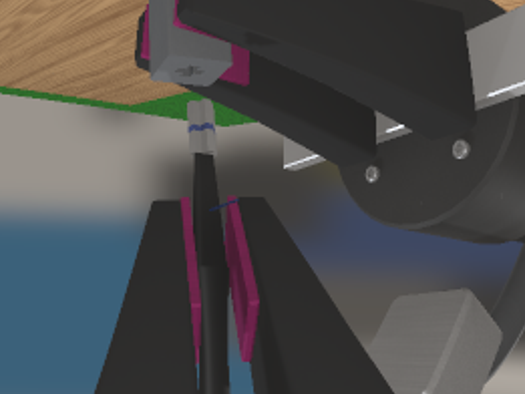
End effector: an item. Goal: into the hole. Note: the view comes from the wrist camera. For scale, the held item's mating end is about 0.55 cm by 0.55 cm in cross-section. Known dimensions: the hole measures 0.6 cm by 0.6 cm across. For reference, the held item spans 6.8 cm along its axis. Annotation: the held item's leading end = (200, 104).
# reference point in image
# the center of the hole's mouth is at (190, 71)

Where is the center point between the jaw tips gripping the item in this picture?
(207, 225)
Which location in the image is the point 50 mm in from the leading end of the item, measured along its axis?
(213, 352)
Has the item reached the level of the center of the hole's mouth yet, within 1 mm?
No
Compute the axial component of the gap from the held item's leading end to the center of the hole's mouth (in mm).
8.9 mm
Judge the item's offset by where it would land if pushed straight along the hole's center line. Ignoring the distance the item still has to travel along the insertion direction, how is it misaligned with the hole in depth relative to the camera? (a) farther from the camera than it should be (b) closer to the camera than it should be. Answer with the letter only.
b
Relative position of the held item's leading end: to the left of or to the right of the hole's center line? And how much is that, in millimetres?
Right, 1.8 mm
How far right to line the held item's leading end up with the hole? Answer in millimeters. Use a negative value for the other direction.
-1.8
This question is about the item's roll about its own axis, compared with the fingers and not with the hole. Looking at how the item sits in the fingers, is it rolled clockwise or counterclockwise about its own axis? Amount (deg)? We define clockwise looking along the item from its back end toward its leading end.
Can't tell exactly from this view: somewhere between 49° clockwise and 13° clockwise. A closer look or another angle would help.
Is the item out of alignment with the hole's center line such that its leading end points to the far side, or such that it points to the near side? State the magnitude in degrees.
Far side, 5°
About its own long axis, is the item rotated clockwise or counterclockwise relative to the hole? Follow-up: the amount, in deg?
Unclear from this view: somewhere between 18° clockwise and 17° counterclockwise. A closer look or another angle would help.
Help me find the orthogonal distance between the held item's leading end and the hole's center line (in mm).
4.2 mm
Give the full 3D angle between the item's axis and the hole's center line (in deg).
5°
